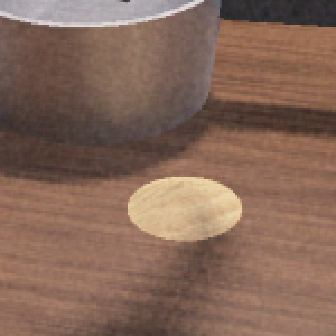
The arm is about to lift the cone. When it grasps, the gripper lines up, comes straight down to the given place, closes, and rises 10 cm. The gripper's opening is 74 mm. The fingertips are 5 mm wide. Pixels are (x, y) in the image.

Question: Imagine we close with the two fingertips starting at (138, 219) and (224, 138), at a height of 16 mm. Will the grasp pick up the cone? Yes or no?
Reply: No
